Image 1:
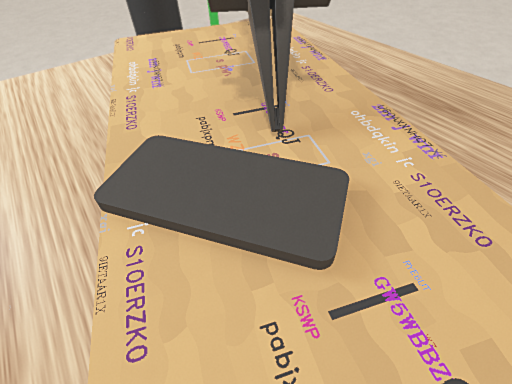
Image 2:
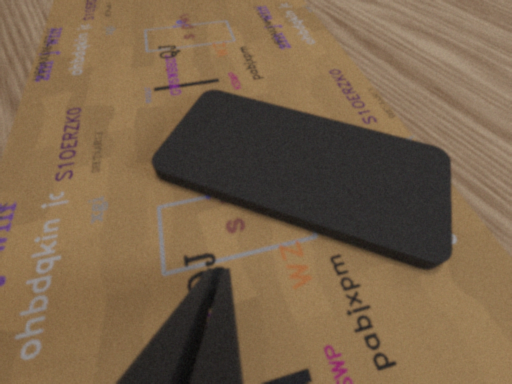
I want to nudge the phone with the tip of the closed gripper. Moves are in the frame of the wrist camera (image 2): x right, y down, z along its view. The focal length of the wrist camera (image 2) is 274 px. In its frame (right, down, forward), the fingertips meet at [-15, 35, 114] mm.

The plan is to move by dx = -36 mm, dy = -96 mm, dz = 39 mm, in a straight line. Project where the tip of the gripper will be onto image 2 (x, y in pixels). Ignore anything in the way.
[164, 81]

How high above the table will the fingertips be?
26 mm

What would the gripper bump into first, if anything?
Nothing

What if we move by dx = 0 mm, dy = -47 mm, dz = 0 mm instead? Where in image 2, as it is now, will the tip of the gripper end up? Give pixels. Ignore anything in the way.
[219, 162]

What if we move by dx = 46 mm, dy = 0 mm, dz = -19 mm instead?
[343, 291]

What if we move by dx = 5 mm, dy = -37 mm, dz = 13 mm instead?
[234, 186]

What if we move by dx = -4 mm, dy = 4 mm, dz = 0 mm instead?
[211, 284]

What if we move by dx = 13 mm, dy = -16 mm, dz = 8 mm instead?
[250, 233]
